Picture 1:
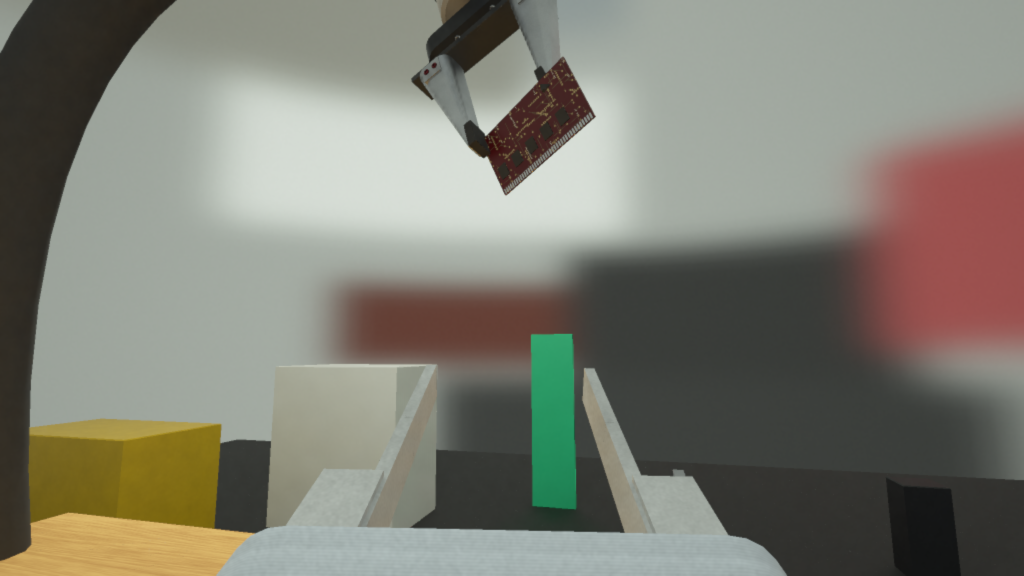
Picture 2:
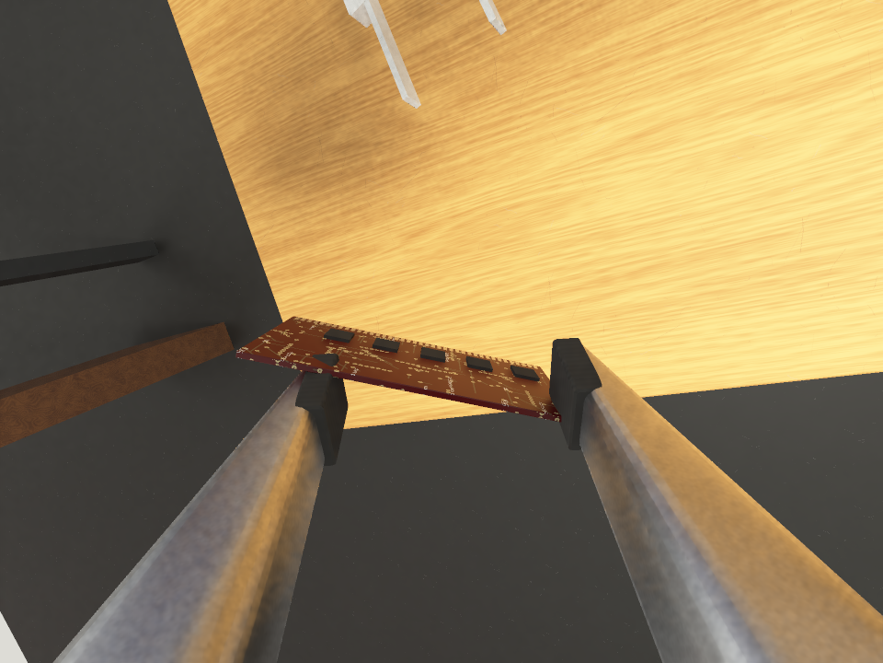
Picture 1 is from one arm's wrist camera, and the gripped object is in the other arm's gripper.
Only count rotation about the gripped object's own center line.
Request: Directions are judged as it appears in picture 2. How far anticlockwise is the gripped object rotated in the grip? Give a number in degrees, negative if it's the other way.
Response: -16
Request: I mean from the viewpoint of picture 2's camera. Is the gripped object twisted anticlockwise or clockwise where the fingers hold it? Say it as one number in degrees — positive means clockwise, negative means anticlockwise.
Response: 16
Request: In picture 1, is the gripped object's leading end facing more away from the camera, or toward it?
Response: toward
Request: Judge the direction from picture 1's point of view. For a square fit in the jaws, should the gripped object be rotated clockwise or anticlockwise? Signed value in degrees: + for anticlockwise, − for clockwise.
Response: -16
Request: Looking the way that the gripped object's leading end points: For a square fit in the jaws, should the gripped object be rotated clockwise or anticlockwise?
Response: anticlockwise
